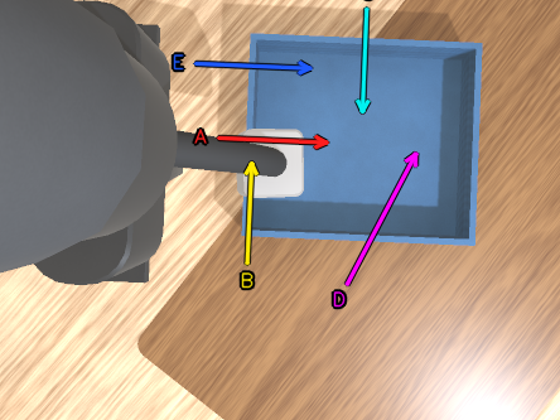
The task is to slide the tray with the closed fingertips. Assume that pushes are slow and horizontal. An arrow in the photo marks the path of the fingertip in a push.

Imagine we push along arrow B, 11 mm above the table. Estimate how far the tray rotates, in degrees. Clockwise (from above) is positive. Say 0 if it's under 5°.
22
